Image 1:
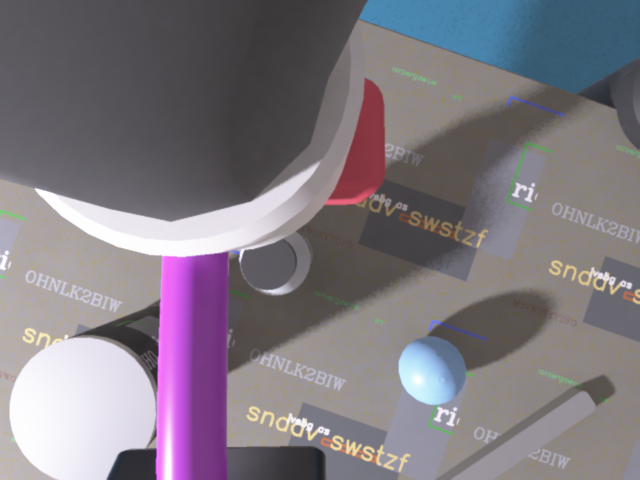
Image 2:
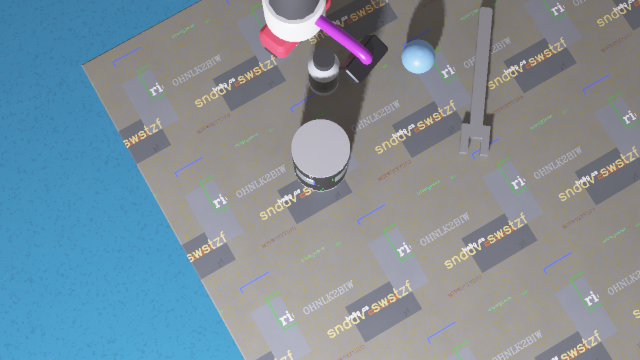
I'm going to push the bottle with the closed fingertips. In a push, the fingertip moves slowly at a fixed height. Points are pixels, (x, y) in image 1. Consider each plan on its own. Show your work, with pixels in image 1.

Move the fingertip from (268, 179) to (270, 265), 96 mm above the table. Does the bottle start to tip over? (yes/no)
Center of mass: (279, 258)
The push is 96 mm up, and the edge of the base is 21 mm past the center of mass.
Tipping takes table friction over about 0.2, and most tables have more.
Answer: yes

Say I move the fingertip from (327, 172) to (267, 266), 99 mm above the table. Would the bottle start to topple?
Center of mass: (279, 258)
The push is 99 mm up, and the edge of the base is 21 mm past the center of mass.
Tipping takes table friction over about 0.2, and most tables have more.
Answer: Yes
